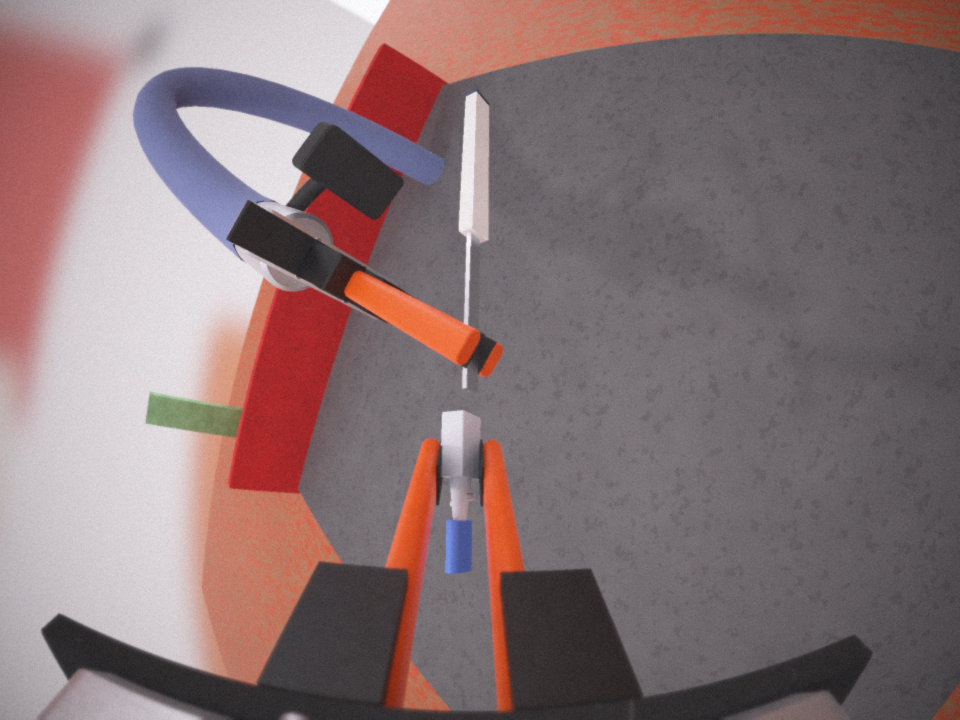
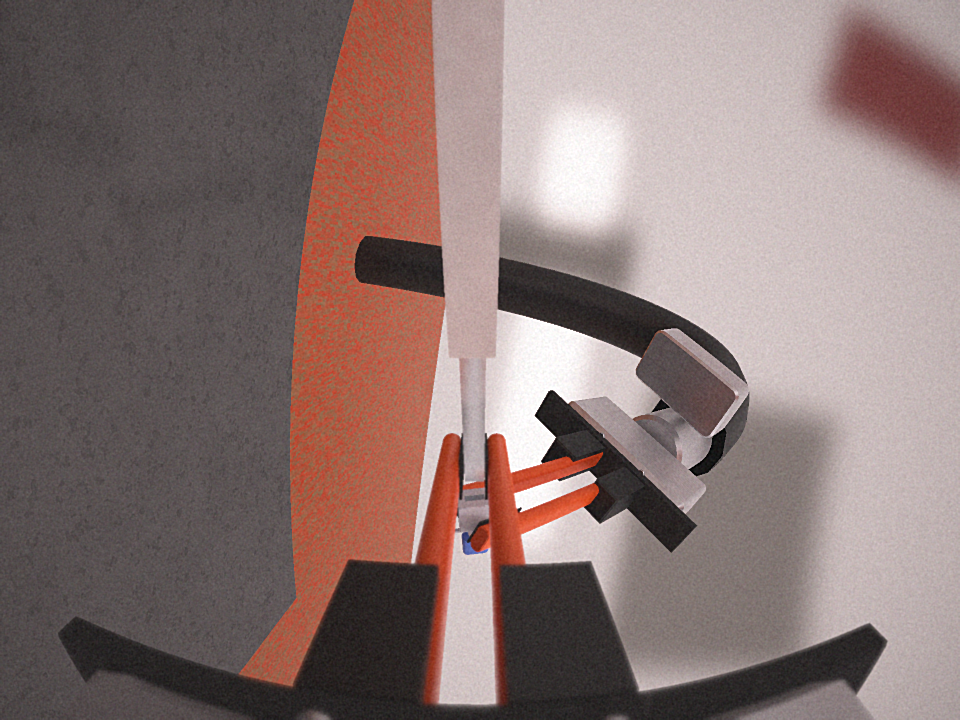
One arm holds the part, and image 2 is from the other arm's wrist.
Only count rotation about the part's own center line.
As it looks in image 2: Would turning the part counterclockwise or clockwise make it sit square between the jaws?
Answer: counterclockwise
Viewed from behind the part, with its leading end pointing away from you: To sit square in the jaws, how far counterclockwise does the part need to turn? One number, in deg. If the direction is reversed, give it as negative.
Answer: -28
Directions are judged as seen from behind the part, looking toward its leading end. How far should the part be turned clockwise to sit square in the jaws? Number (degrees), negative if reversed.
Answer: 28
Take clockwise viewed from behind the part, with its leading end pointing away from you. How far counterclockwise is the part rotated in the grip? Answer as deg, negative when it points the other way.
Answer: 28
